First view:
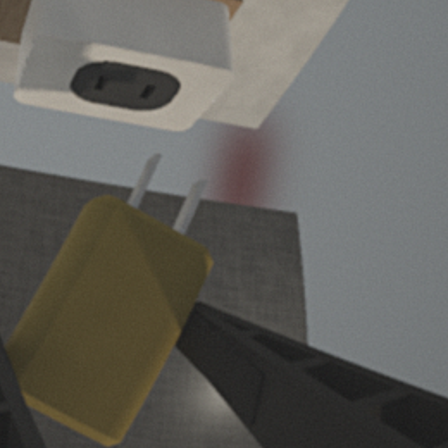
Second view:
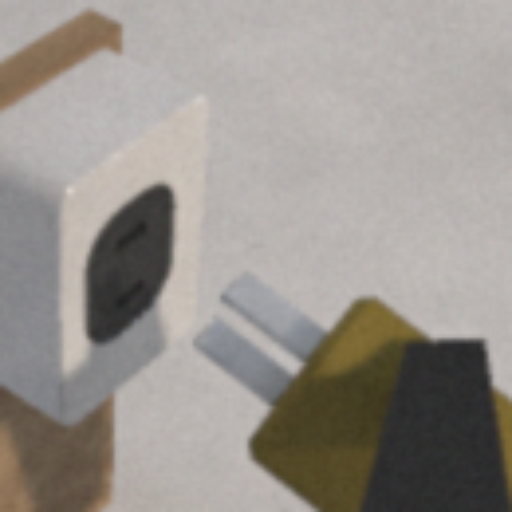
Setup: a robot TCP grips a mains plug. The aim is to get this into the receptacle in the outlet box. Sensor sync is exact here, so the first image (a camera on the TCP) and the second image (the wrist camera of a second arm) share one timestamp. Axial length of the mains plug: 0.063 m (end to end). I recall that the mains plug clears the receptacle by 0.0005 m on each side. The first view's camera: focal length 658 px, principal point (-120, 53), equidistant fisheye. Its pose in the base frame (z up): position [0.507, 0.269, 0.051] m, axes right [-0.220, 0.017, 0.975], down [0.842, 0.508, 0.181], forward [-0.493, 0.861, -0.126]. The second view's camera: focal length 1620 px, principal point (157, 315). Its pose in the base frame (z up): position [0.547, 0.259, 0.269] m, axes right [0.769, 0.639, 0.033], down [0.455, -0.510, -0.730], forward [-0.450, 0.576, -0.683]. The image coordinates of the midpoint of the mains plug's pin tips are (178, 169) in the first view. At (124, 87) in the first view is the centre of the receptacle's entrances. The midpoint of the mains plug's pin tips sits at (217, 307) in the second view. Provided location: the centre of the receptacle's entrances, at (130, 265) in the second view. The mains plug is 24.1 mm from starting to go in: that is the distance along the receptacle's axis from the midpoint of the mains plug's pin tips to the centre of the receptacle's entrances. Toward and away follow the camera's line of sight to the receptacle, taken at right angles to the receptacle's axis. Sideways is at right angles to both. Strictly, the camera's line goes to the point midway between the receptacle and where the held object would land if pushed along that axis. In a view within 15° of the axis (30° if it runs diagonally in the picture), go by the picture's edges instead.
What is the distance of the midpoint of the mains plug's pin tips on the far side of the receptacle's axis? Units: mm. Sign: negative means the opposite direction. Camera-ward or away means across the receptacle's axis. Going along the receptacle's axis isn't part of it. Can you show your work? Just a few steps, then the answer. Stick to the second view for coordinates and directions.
The second view: tip at (217, 307), receptacle at (130, 265)
The first view: tip at (178, 169), receptacle at (124, 87)
Let g be the gap along the axis, d the offset away from the second view's camera, and s the offset downward in the second view
s ≈ -1.1 mm
In the second view it looks 14.2 mm out along the axis: 0.88 g + 0.48 d = 14.2
In the first view it looks 13.8 mm across the axis (right is positive): -0.91 d - 0.42 s = 13.8
Solving: g = 24.1 mm, d = -14.7 mm
Answer: -14.7
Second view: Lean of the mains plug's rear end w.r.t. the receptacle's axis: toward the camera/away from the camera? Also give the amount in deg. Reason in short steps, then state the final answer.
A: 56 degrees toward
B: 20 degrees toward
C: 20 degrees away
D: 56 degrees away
If it were straight, the mains plug would be seen about 65° from end-on
It's seen about 85° from end-on
Its rear end leans 85 - 65 = 20° away from the camera, so its tip points toward the camera
Answer: C
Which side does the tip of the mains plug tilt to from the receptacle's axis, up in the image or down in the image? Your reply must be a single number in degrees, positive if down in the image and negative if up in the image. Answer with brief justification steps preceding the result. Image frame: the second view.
Tip at (217, 307)
20 mm back along its center line: (324, 389)
If it were straight, that would be at (327, 370)
The difference has a component of 18.1 px down in the image
At about 6.89 px/mm, that's 18.1 / 6.89 = 2.6 mm
Its rear end leans asin(2.6 / 20) = 7° that way, so its tip points up in the image
Answer: -7
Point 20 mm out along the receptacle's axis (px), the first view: (120, 159)
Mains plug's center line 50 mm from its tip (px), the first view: (78, 365)
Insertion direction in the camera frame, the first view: [0.22, -0.84, 0.49]
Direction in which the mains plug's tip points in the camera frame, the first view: [0.54, -0.79, 0.31]
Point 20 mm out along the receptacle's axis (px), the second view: (227, 321)
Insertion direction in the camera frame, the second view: [-0.77, -0.46, 0.45]
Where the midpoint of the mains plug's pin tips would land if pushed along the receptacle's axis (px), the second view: (95, 236)
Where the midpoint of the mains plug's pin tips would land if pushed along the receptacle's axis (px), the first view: (179, 79)
